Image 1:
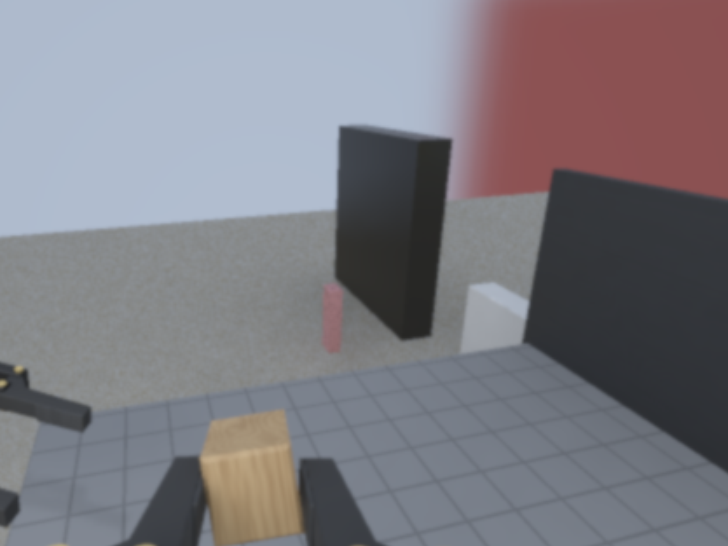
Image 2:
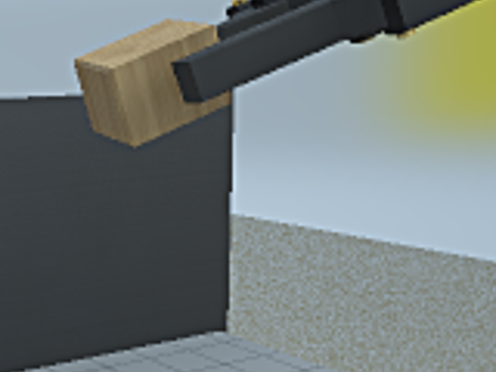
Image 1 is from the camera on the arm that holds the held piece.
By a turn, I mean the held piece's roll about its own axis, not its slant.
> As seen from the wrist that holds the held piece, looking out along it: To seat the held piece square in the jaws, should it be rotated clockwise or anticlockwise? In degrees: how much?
10.1° clockwise
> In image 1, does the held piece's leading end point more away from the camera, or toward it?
Away
